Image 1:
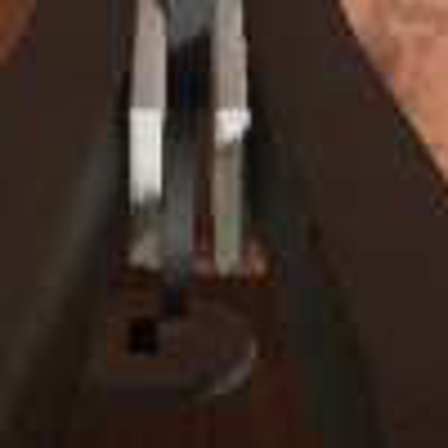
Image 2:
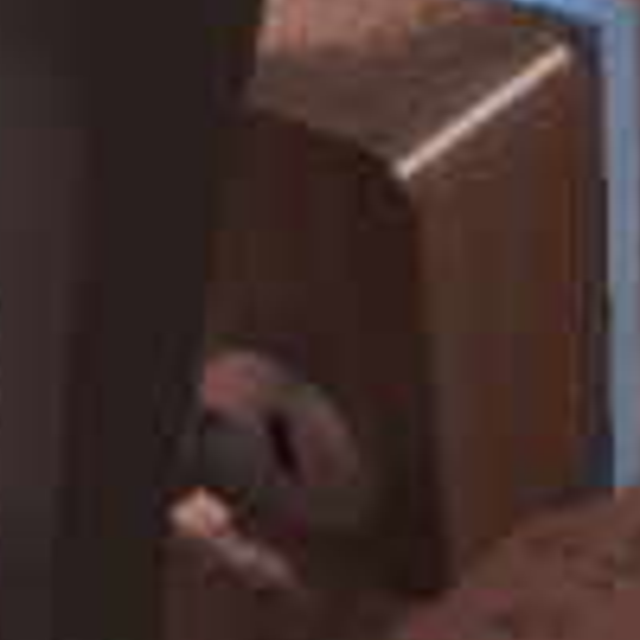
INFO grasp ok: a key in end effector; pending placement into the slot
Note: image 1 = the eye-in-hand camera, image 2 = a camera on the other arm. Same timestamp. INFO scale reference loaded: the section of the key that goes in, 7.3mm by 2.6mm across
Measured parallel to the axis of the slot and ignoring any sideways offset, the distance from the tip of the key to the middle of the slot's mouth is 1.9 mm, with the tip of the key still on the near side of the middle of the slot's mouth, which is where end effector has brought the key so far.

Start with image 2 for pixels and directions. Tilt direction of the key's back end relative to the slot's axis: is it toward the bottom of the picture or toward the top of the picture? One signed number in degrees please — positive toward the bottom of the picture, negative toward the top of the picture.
-2
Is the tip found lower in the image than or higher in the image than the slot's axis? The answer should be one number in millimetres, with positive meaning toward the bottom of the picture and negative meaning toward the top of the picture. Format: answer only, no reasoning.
-3.8
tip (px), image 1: (172, 330)
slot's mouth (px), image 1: (143, 336)
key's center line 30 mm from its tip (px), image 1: (187, 38)
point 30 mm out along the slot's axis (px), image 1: (141, 50)
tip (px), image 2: (245, 424)
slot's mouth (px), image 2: (282, 443)
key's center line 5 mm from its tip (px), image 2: (209, 452)
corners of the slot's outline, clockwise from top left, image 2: (266, 407), (289, 418), (298, 478), (275, 468)
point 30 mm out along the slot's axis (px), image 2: (70, 624)
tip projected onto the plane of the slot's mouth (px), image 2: (258, 413)
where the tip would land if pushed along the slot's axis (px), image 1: (172, 348)
